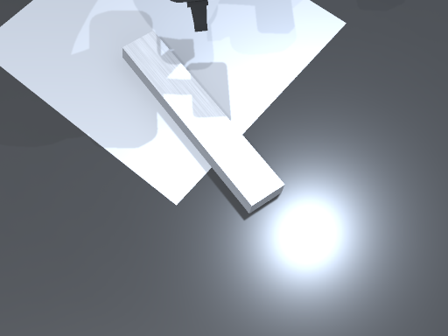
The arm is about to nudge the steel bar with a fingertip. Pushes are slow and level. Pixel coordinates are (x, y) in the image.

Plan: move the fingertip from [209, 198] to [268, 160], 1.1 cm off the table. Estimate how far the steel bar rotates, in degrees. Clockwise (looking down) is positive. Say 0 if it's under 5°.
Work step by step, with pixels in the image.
In the image, it goes mostly right.
The center of mass is at [198, 116].
The push's line passes below the center of mass.
Pushing right, below the center of mass, turns it counterclockwise.
Answer: -24
